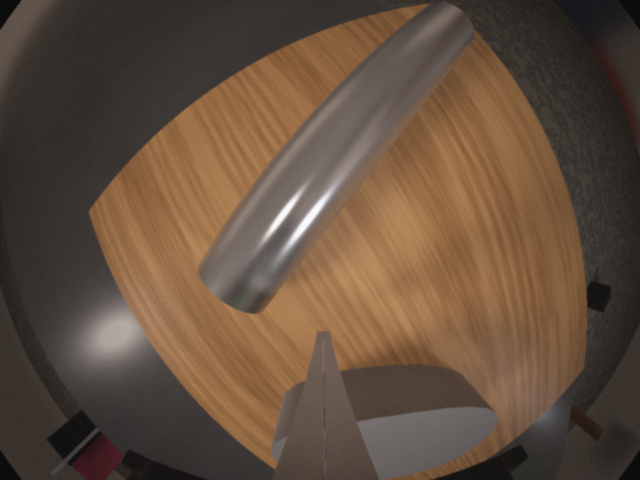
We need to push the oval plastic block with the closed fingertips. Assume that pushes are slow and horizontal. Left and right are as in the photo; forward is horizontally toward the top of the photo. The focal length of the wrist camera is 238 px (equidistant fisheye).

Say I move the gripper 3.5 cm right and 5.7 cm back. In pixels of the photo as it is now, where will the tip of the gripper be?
[382, 414]

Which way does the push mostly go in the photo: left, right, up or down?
down

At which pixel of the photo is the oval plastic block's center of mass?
[390, 425]

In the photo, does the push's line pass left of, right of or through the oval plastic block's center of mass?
Through it

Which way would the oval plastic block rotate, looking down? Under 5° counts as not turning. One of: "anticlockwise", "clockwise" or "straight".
straight

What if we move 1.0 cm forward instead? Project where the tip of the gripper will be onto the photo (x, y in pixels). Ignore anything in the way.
[323, 315]

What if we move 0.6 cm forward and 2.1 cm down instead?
[323, 308]

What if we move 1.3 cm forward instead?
[323, 310]
